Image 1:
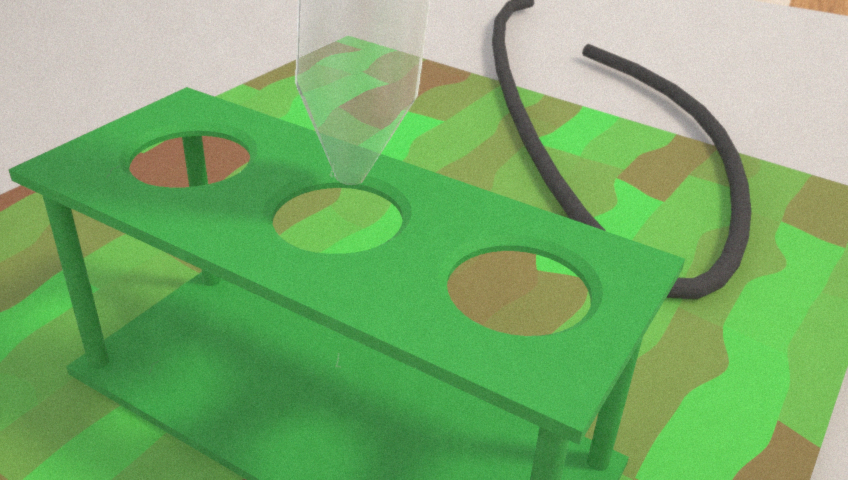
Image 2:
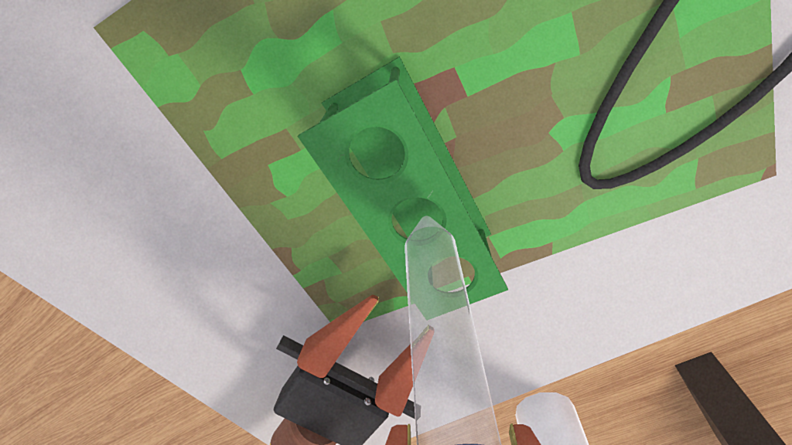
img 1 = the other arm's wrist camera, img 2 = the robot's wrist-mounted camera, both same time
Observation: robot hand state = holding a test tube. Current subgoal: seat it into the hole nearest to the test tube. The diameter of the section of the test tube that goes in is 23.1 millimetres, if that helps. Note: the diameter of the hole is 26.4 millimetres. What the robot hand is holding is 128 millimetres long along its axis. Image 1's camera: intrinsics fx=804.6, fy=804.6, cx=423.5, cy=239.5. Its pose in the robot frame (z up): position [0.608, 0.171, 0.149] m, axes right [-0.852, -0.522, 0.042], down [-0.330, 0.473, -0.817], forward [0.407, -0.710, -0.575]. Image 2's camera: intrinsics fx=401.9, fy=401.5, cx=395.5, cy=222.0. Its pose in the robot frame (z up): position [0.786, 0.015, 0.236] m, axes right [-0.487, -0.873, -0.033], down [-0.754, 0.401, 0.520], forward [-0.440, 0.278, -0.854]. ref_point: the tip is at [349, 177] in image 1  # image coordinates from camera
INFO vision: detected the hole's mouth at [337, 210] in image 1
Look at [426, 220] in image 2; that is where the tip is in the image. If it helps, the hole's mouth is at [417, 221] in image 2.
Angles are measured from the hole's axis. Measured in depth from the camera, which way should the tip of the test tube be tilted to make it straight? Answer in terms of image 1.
Toward the camera
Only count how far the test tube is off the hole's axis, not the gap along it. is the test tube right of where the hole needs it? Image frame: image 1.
yes
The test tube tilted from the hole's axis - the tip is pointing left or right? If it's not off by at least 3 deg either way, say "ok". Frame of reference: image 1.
Left
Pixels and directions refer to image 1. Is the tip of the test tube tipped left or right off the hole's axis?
Left
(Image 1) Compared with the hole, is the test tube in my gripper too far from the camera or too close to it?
It's too far from the camera.
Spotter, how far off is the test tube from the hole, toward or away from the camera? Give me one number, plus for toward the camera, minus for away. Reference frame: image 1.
-5 mm
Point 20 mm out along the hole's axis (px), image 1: [335, 120]
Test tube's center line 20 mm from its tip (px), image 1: [357, 88]
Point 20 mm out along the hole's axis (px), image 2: [417, 243]
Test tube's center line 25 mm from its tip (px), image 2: [431, 253]
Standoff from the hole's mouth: 5 mm
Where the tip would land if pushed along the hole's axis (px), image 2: [426, 215]
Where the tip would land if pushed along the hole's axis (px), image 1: [350, 197]
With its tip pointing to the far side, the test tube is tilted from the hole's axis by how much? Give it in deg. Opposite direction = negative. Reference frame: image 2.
-4
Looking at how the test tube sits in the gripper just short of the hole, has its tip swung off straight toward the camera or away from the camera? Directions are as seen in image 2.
Its tip has swung 4° toward the camera.
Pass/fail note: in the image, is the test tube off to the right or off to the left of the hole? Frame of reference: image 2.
Off to the right
